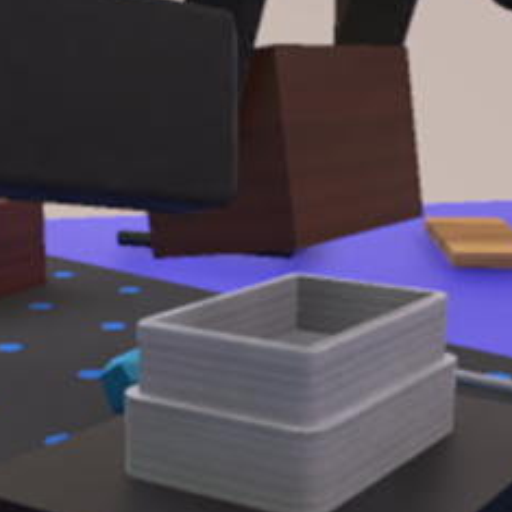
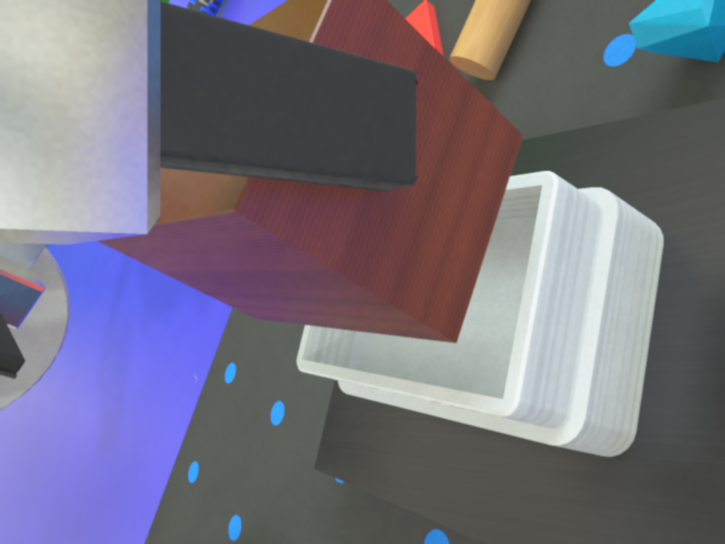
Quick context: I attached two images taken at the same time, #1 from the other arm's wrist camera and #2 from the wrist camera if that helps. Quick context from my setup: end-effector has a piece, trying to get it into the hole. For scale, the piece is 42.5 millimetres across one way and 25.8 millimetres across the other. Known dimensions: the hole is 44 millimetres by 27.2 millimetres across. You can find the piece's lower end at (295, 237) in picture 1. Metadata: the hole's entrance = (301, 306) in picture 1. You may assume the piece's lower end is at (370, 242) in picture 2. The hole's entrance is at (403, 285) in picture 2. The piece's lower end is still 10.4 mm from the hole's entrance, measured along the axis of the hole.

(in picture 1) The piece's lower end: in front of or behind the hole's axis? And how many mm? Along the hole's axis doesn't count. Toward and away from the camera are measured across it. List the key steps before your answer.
Picture 1: leading end at (295, 237), hole at (301, 306)
Picture 2: leading end at (370, 242), hole at (403, 285)
Let g be the gap along the axis, d the offset away from picture 1's camera, and s the offset to the right in picture 1
s ≈ -1.2 mm
In picture 1 it looks 11.1 mm out along the axis: 0.98 g + 0.22 d = 11.1
In picture 2 it looks -4.0 mm across the axis (down is positive): -0.68 d + 0.73 s = -4.0
Solving: g = 10.3 mm, d = 4.6 mm
So: behind, 4.6 mm

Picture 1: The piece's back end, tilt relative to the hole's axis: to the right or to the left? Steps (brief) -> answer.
Leading end at (295, 237)
20 mm back along its center line: (281, 111)
If it were straight, that would be at (298, 111)
The difference has a component of 16.8 px to the left
At about 6.33 px/mm, that's 16.8 / 6.33 = 2.7 mm
Its back end leans asin(2.7 / 20) = 8° that way, so its leading end points to the right
So: left

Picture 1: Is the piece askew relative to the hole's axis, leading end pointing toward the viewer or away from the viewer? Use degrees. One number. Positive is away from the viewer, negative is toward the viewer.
-5
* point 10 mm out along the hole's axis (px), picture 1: (302, 244)
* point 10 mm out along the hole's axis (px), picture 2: (352, 266)
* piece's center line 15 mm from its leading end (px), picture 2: (285, 186)
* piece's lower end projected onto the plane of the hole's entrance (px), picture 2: (423, 264)
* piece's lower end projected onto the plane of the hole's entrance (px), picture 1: (294, 300)

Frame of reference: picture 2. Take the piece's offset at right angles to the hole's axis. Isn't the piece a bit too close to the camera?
Yes
